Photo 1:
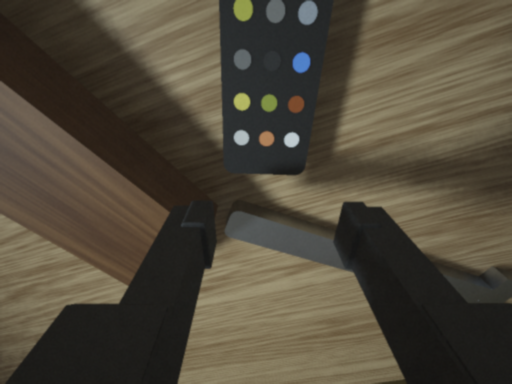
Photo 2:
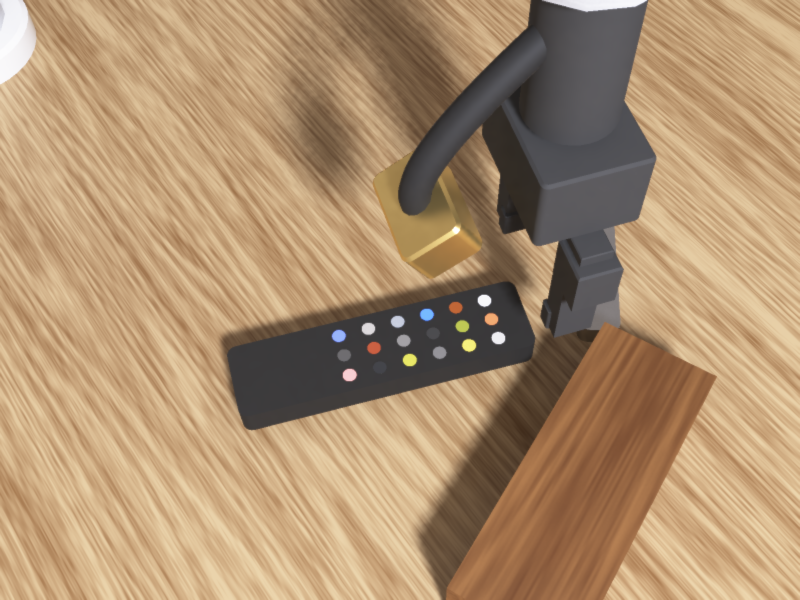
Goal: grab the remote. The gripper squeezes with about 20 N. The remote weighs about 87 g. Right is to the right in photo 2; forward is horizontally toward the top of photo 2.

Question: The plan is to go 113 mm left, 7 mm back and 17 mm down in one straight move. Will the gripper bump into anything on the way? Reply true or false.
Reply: false
